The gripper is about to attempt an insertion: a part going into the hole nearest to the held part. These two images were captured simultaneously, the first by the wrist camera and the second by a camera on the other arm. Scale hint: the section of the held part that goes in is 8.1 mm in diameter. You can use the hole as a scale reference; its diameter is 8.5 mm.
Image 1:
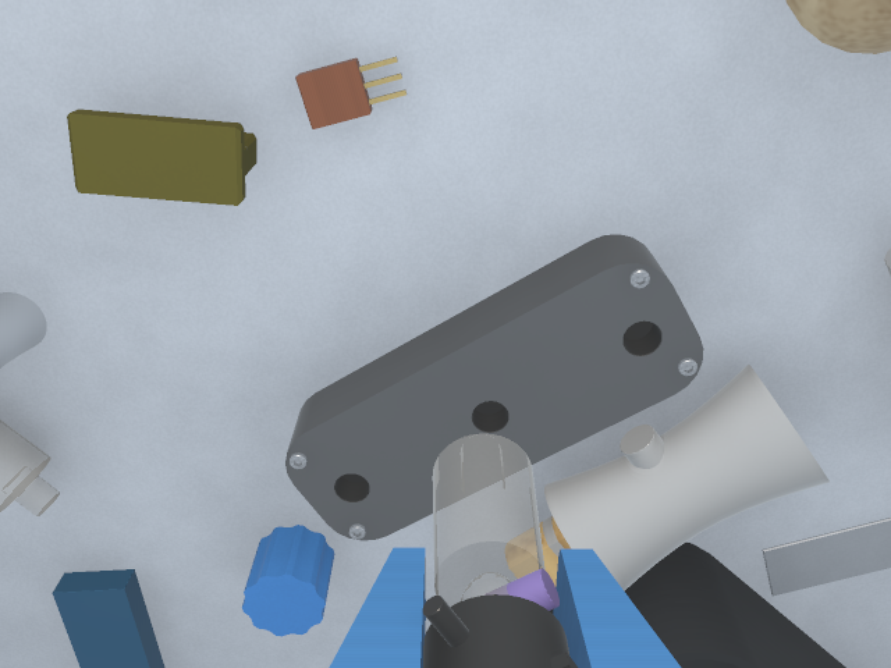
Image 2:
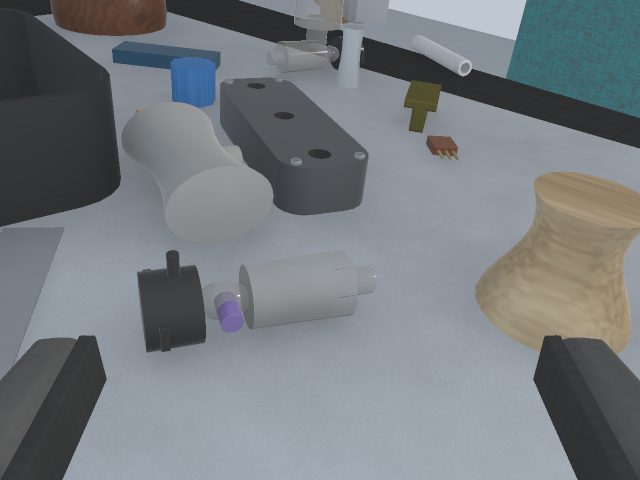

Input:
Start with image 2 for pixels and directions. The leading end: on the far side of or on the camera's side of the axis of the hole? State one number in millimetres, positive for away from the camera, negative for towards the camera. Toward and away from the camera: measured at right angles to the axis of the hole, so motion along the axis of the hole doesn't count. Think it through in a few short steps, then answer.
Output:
Image 2: leading end at x=315, y=45, hole at x=284, y=115
Image 1: leading end at x=480, y=451, hole at x=490, y=417
Let g be the gap along the axis, d the offset away from image 2's camera, and s the offset to the right in image 2
s ≈ 11.0 mm
In image 2 it looks 28.2 mm out along the axis: 0.94 g + 0.35 d - 0.01 s = 28.2
In image 1 it looks -2.5 mm across the axis (right is positive): -1.0 d - 0.06 s = -2.5
Solving: g = 29.4 mm, d = 1.8 mm
Answer: +1.8

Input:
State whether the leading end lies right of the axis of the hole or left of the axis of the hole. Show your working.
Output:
Leading end at x=315, y=45, hole at x=284, y=115
Gap along the axis ≈ 29.5 mm
Pushed straight in, it lands at x=310, y=116
Its miss has a component of 25.9 px right
Scale that way ≈ 2.35 px/mm
Offset = 25.9 / 2.35 = 11.0 mm
Answer: right

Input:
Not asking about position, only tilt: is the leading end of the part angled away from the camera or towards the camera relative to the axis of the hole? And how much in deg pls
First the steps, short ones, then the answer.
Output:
If it were straight, the part would be seen about 76° from end-on
It's seen about 76° from end-on
Its tail end leans 76 - 76 = 0°
Answer: 0°
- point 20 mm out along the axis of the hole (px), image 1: x=495, y=467
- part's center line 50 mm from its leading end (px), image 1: x=495, y=654
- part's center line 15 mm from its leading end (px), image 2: x=319, y=6
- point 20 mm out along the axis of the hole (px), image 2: x=286, y=68
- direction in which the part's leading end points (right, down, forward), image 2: [-0.09, 0.84, 0.54]
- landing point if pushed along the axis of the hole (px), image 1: x=475, y=377

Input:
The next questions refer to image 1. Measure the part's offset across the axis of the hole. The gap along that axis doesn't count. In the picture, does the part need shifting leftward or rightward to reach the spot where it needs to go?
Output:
It needs shifting rightward.

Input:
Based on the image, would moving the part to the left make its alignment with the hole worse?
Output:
Yes
